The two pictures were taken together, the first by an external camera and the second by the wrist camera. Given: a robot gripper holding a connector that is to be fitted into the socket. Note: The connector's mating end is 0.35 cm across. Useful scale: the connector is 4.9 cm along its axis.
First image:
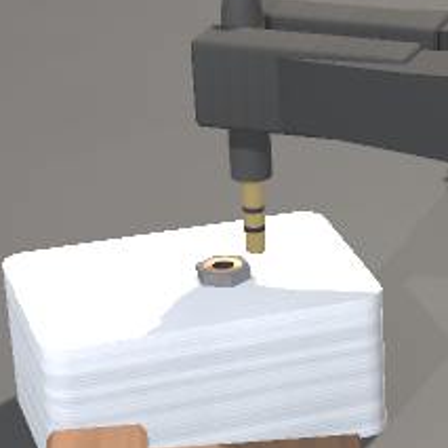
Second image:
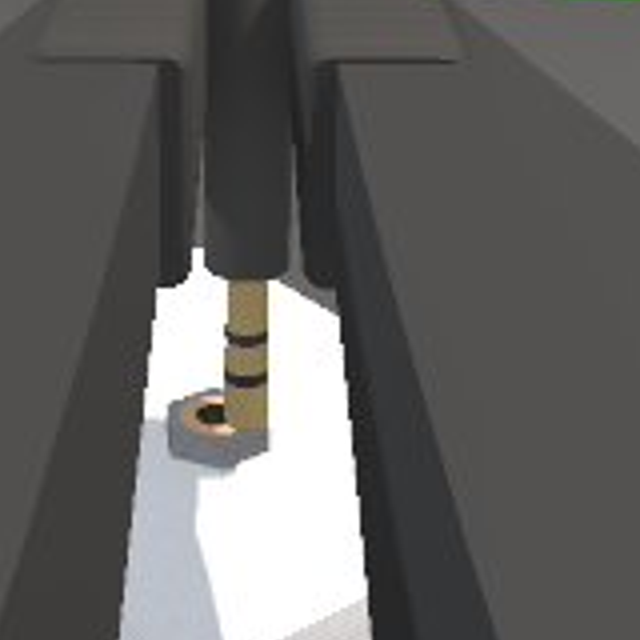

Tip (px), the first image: (256, 252)
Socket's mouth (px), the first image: (223, 265)
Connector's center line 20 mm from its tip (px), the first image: (249, 141)
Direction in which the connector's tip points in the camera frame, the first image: [-0.02, 0.91, 0.42]
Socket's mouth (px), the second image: (217, 414)
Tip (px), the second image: (246, 425)
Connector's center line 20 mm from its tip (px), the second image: (247, 191)
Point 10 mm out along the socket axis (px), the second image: (217, 304)
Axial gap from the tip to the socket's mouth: 2.0 mm
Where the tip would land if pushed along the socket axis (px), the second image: (246, 447)
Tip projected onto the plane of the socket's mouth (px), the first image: (256, 262)
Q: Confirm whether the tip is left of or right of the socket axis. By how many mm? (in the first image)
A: 5.6 mm right
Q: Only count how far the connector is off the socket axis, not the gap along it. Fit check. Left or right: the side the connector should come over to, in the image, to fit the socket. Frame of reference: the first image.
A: Left
